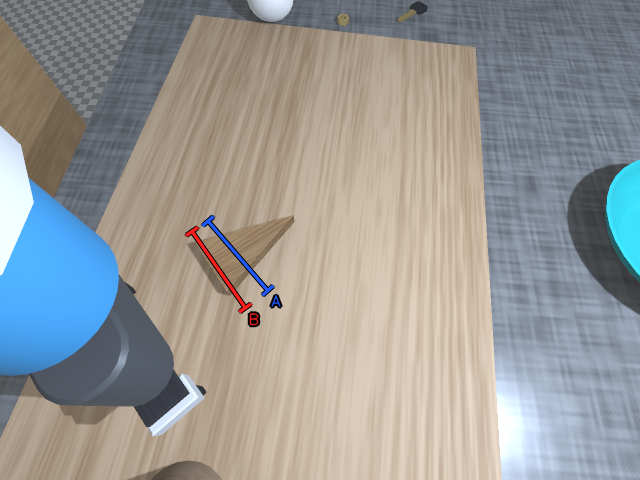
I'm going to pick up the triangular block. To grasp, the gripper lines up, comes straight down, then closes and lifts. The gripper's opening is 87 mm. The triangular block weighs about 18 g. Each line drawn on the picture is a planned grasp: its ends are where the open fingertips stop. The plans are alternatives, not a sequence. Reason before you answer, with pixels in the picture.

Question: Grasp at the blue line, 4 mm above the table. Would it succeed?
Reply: Open fingertips: [208, 221] and [267, 290]
Way in: clear.
The fingers overlap it by 9 mm from their tips.
Width at the pads: 43 mm
Once gripped, the pads press on it about 20° from head-on.
Weight: about 18 g
Center of mass: [240, 251], 5 mm horizontally from the middle of where it's gripped
The pads can hold that.
Answer: Yes.

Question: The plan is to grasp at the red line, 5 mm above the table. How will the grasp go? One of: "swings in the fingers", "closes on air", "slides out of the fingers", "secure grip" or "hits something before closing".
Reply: Open fingertips: [192, 231] and [245, 307]
Way in: clear.
The fingers overlap it by 8 mm from their tips.
Width at the pads: 53 mm
Once gripped, the pads press on it head-on.
Weight: about 18 g
Center of mass: [240, 251], 24 mm horizontally from the middle of where it's gripped
The pads can hold that.
Answer: secure grip
